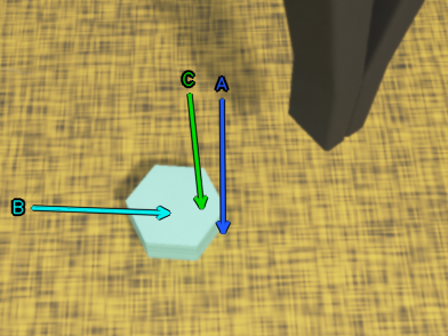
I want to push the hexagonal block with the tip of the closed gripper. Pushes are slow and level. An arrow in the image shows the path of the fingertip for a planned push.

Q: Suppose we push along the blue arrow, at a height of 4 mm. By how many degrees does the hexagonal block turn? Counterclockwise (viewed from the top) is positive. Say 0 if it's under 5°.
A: -51
